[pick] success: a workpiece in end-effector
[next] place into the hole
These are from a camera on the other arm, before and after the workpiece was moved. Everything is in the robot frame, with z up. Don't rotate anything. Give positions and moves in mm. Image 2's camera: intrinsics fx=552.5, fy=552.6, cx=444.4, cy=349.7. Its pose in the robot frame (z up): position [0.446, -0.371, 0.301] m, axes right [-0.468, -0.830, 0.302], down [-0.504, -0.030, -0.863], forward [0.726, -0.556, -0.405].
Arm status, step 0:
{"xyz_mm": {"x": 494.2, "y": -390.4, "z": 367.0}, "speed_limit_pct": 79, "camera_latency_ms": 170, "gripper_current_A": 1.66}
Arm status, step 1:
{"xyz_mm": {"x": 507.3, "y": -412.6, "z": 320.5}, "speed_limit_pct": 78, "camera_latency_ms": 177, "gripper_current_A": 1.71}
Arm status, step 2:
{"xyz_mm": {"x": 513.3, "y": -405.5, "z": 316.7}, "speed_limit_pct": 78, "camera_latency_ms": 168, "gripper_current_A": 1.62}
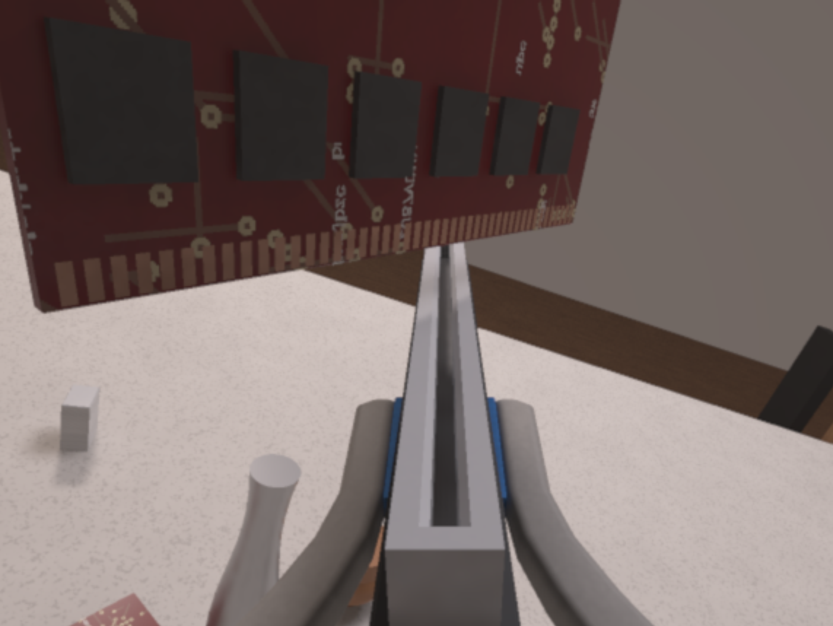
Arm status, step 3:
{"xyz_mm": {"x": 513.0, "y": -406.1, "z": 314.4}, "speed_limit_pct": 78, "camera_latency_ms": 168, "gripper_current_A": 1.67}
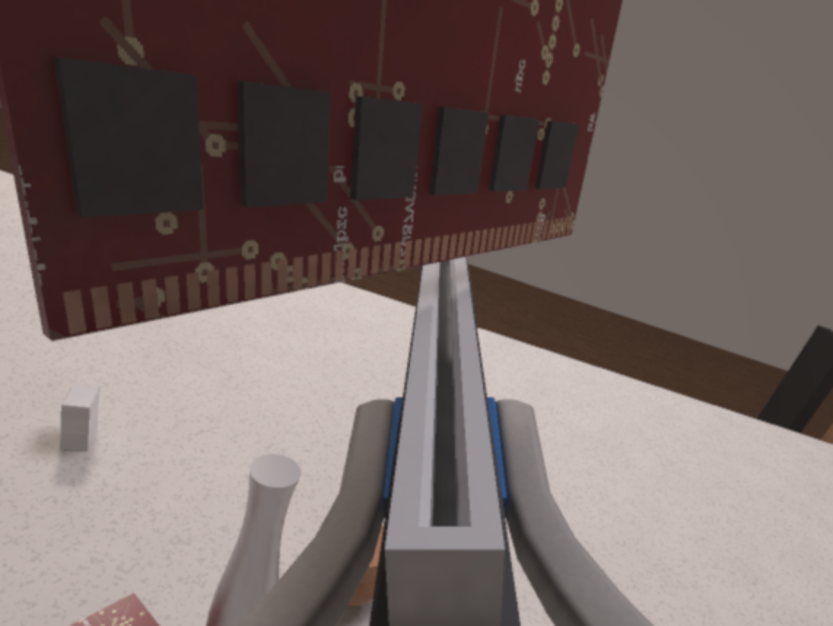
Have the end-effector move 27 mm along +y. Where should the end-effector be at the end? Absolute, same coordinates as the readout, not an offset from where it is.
{"x": 513.0, "y": -379.1, "z": 314.4}

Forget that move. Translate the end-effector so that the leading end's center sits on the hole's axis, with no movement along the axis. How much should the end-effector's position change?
{"x": -2.9, "y": -2.1, "z": 1.1}

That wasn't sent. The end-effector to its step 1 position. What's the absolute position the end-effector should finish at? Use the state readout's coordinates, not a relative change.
{"x": 507.3, "y": -412.6, "z": 320.5}
